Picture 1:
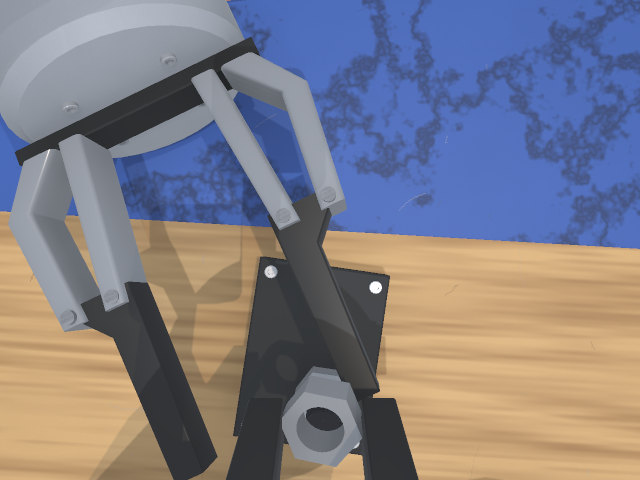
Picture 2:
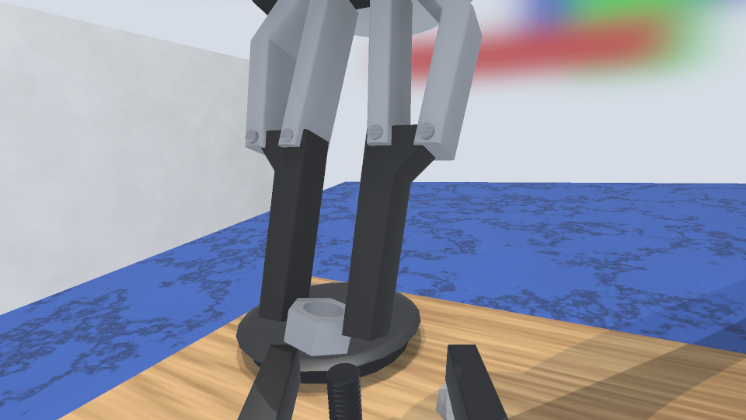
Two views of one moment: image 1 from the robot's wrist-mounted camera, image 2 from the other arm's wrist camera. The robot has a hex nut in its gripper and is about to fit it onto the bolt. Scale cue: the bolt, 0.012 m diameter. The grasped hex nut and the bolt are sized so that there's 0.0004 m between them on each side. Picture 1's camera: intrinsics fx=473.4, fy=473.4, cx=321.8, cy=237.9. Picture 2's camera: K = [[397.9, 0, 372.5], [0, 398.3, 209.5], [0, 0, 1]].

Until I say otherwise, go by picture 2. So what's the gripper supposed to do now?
Tilt the hex nut's rear end 13° left and 4° to the near side, pivoting on its leading end. Shift the hex nut 7.2 mm right and 9.8 mm to the far side. Then guide it straight on.

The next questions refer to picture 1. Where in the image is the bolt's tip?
x=323, y=429

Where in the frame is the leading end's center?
x=325, y=410

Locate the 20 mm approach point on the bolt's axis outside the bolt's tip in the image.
x=323, y=455

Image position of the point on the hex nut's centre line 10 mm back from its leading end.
x=320, y=429

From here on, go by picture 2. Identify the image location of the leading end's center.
x=318, y=340

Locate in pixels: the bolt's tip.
x=343, y=372

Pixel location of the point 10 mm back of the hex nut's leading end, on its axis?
x=323, y=309

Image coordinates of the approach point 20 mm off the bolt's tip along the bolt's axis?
x=339, y=319

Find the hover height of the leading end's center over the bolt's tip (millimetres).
18.6

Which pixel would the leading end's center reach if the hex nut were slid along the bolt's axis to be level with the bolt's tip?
x=322, y=393

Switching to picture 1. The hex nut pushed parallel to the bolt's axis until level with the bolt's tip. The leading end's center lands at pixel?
x=325, y=390

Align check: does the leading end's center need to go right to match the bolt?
no
